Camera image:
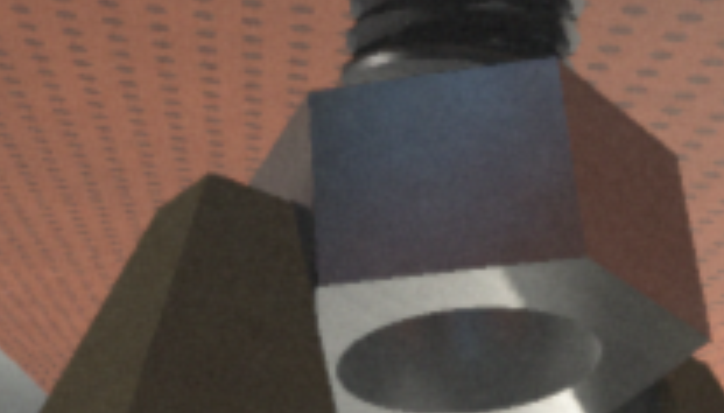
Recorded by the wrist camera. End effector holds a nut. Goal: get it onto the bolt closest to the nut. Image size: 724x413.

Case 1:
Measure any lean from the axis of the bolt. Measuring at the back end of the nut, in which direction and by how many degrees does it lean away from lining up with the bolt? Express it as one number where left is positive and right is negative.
-10.9°

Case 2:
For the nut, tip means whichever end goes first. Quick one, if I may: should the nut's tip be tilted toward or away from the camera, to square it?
Toward
